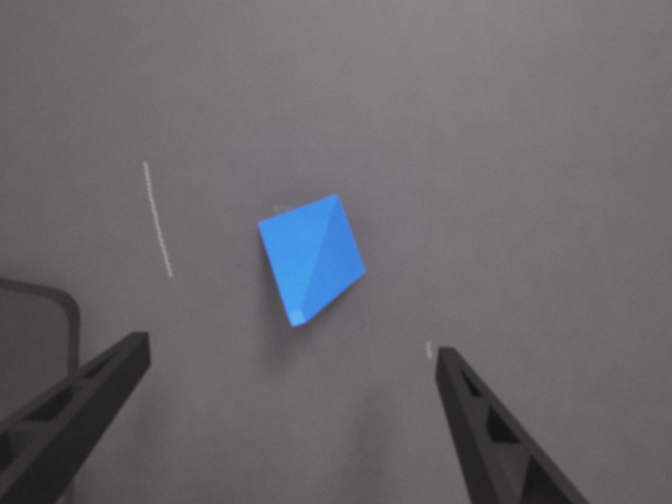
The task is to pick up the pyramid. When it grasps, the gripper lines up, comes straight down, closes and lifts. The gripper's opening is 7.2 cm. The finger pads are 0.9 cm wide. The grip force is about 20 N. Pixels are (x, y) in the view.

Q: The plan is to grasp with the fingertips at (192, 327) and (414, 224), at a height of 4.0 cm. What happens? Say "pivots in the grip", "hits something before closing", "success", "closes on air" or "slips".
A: success
